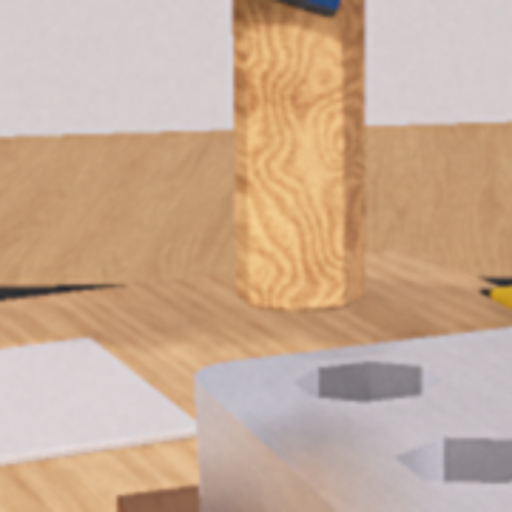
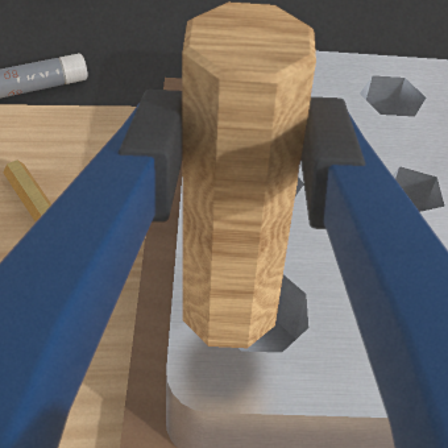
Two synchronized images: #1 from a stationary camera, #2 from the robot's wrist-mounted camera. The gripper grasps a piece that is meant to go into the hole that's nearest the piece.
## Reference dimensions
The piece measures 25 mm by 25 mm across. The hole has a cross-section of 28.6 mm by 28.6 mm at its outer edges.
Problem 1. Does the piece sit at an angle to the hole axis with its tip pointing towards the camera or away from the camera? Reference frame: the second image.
Towards
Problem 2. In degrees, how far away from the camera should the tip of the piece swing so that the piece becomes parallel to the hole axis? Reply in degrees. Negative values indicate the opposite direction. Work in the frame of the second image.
2
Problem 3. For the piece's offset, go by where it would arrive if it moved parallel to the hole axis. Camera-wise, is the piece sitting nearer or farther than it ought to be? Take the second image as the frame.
nearer
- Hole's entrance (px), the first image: (367, 381)
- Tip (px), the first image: (300, 300)
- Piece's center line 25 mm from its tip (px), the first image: (299, 181)
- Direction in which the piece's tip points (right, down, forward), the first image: [0.03, 0.97, 0.26]
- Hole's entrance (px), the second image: (261, 308)
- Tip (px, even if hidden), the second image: (229, 309)
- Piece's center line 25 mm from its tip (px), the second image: (233, 253)
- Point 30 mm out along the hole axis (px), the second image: (271, 249)
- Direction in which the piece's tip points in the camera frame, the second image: [-0.07, 0.74, 0.67]
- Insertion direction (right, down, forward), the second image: [-0.09, 0.72, 0.69]
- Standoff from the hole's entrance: 16 mm
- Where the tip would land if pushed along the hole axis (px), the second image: (225, 338)
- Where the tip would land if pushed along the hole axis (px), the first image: (303, 374)
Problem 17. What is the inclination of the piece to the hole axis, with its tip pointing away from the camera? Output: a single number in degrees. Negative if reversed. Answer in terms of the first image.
-2
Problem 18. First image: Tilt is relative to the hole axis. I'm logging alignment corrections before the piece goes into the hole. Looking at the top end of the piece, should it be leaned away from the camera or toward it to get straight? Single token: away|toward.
toward
